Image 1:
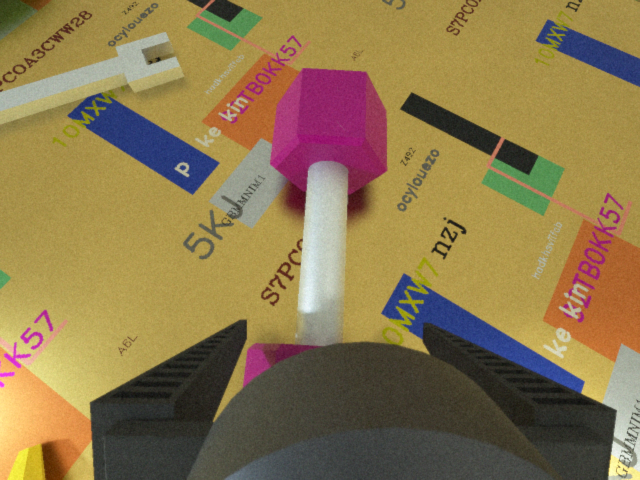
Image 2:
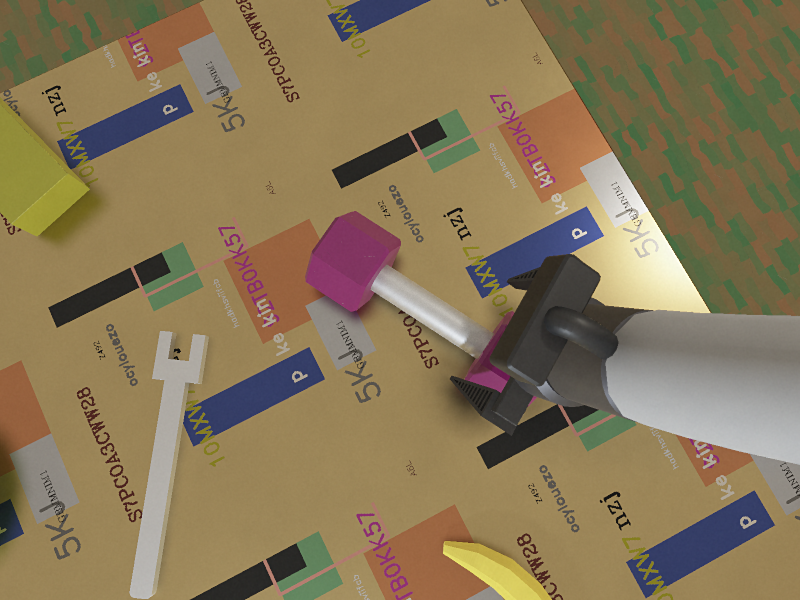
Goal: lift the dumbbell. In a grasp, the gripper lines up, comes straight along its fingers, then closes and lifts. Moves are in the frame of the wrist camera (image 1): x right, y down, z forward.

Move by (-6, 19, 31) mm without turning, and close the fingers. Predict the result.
It swings in the fingers, since they grip too far from its center of mass.

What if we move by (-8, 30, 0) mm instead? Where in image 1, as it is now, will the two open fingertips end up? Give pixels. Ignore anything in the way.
(229, 392) and (405, 395)

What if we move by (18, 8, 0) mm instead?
(285, 345) and (461, 348)

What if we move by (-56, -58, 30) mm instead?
(159, 213) and (307, 216)

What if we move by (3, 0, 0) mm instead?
(254, 329) and (430, 332)
